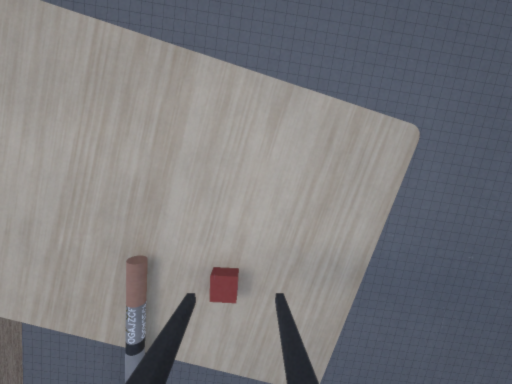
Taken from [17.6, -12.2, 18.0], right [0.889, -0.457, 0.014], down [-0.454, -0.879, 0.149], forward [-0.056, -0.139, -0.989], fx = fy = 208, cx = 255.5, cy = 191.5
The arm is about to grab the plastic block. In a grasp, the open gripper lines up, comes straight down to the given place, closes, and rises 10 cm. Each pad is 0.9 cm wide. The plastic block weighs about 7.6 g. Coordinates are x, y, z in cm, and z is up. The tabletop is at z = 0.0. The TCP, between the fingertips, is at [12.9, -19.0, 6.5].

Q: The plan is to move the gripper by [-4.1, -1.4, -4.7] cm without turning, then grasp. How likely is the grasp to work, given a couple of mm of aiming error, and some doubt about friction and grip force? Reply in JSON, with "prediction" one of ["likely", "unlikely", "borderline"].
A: {"prediction": "unlikely"}
